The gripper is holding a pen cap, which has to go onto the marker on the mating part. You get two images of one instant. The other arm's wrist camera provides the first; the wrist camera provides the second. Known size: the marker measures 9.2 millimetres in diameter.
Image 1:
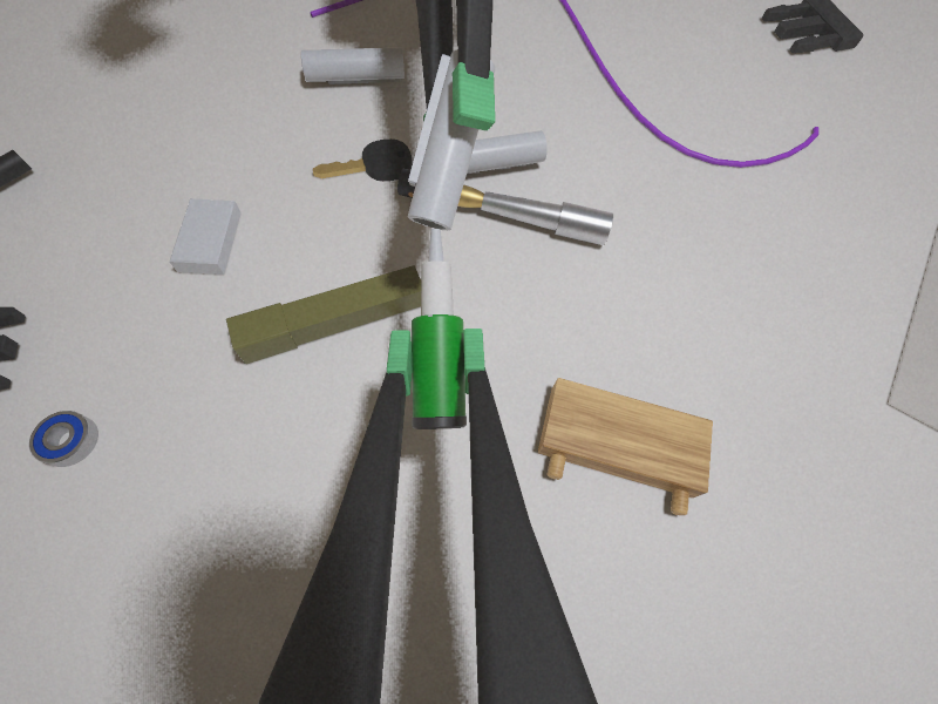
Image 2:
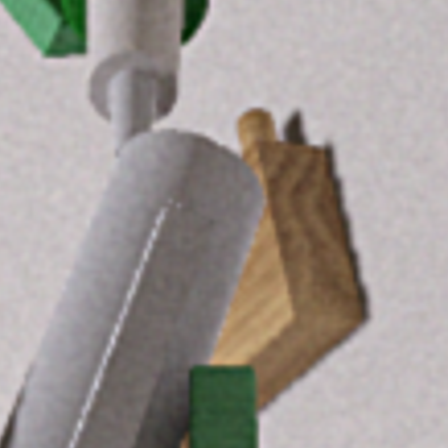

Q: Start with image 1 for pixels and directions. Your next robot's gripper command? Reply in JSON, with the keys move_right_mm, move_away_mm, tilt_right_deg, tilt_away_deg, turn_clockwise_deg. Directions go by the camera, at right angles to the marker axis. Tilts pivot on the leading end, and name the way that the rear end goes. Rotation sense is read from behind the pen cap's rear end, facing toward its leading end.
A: {"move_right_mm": 1.8, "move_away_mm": -4.8, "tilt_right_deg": -17, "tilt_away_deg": 11, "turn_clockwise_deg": 0}
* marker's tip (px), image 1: (435, 230)
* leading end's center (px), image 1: (429, 223)
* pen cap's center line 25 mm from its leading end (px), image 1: (452, 139)
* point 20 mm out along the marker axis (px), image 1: (434, 163)
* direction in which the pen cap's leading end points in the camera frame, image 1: [-0.27, 0.96, 0.07]
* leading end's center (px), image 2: (190, 183)
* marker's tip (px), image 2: (131, 157)
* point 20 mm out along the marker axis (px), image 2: (126, 308)
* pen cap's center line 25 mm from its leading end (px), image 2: (101, 417)
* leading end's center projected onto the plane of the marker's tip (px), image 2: (190, 158)
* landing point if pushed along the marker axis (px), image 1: (429, 235)
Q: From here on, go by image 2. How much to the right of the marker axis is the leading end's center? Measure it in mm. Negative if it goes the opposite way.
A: +5.1
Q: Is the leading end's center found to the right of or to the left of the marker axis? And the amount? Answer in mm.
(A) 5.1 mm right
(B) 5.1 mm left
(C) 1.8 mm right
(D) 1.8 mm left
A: A
